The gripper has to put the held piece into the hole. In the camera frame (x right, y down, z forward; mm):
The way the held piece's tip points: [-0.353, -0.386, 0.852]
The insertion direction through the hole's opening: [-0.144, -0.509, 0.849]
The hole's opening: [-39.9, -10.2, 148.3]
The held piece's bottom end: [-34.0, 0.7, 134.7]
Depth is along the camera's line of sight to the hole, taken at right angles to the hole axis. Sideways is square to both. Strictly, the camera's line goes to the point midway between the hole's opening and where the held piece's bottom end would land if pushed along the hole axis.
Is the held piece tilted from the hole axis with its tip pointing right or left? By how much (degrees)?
10° left
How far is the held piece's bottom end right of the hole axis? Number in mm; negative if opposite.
+3.9
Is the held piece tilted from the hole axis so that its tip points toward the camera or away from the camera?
Away
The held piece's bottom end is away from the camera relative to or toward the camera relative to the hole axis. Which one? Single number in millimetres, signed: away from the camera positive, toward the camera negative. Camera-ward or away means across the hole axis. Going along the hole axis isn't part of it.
+1.4
